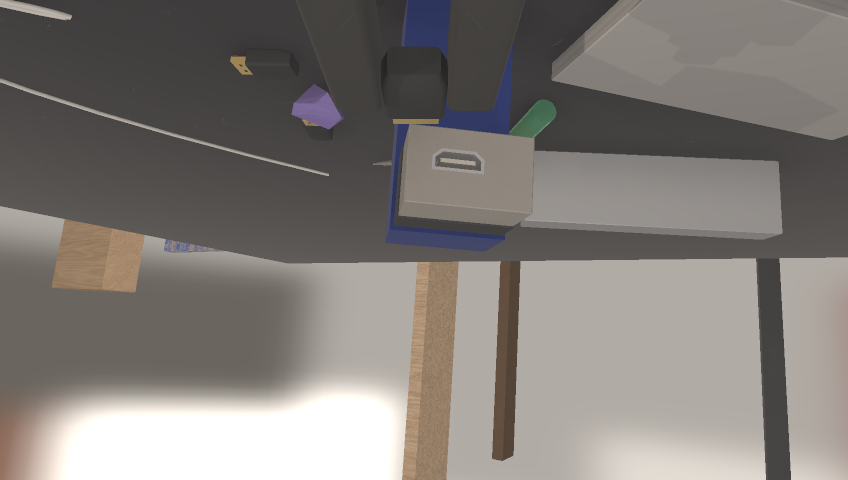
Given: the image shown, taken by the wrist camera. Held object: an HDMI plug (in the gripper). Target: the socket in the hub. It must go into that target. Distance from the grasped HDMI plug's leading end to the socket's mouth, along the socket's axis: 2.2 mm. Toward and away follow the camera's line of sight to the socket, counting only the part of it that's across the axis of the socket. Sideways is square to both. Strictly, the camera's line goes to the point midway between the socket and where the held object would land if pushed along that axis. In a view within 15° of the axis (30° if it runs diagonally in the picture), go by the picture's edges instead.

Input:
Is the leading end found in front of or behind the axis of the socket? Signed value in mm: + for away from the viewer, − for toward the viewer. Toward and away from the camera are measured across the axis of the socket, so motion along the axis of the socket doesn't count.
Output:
6.6

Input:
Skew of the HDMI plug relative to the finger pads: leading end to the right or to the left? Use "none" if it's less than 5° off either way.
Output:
none

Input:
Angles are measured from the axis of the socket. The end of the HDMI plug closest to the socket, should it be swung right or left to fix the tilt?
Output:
It should be swung left.

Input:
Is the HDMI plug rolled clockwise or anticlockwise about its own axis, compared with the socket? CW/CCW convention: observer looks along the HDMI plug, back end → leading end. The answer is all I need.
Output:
anticlockwise

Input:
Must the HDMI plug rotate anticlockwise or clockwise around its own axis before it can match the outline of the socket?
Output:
clockwise
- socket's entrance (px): (458,160)
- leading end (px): (415,117)
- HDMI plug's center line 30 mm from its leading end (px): (414,66)
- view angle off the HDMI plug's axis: 25.0°
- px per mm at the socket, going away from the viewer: 3.0
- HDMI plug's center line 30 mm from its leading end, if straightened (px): (429,70)
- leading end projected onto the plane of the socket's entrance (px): (415,120)
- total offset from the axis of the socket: 18.7 mm
